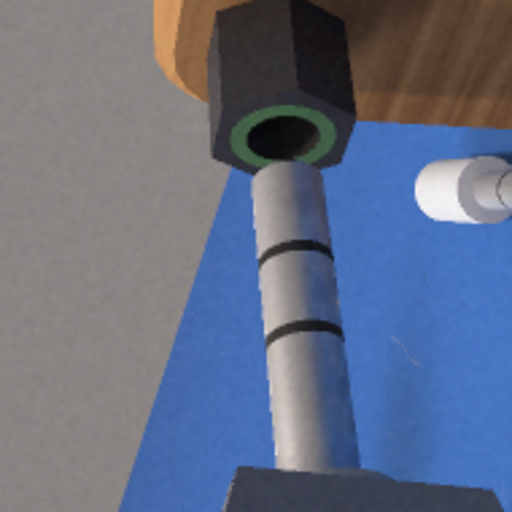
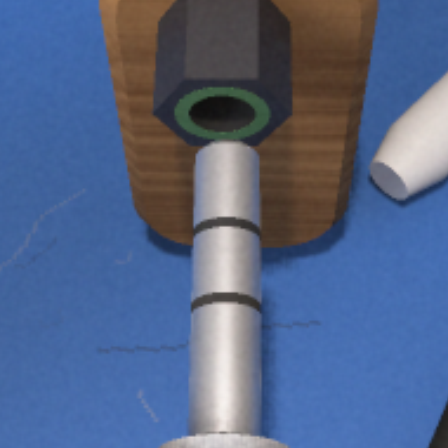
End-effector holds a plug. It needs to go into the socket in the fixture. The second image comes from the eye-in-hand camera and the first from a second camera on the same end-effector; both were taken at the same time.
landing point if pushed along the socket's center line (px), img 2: [228, 113]
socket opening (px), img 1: [283, 138]
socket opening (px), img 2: [222, 114]
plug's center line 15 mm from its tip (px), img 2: [226, 291]
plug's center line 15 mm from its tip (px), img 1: [302, 322]
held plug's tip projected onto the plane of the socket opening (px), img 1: [283, 134]
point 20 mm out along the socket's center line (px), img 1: [300, 332]
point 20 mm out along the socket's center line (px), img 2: [218, 296]

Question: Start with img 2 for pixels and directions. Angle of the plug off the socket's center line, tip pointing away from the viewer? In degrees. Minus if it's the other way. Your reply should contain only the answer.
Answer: -1.0

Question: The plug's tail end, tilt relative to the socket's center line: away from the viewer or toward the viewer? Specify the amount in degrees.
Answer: 1.0 deg away
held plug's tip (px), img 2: [227, 150]
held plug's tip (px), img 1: [286, 173]
